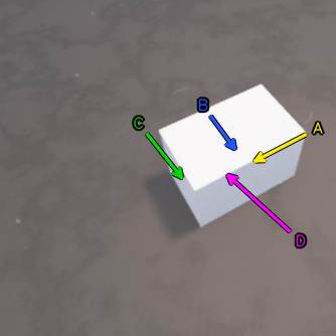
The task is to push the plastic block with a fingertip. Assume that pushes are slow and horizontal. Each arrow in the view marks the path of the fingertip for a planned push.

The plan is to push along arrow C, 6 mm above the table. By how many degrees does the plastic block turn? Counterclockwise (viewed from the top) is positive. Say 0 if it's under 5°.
31
